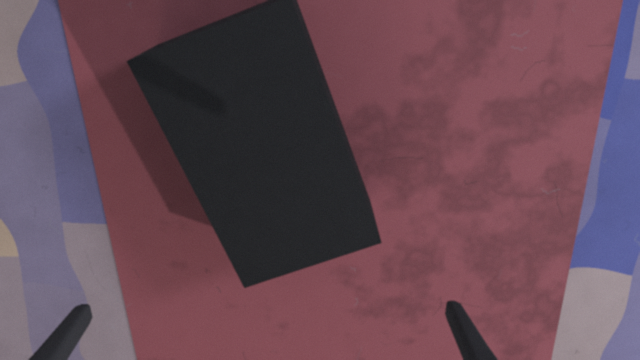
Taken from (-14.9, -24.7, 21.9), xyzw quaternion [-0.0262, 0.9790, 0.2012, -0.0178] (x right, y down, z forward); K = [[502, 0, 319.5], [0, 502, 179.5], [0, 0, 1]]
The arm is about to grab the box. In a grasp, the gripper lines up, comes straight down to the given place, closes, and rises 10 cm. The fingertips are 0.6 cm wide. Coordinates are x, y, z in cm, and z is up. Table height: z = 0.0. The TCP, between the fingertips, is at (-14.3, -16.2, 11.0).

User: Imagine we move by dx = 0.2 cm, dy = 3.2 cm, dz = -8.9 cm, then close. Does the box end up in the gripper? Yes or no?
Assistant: No

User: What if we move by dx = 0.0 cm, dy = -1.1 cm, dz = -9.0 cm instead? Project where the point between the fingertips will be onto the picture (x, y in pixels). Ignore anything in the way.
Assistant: (284, 153)

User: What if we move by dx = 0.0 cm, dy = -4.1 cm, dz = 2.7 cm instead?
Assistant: (264, 221)

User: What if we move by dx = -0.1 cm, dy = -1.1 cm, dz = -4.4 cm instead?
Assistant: (281, 199)

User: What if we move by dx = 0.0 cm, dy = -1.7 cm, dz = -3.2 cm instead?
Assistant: (278, 200)

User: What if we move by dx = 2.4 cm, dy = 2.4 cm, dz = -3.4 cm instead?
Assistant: (204, 301)
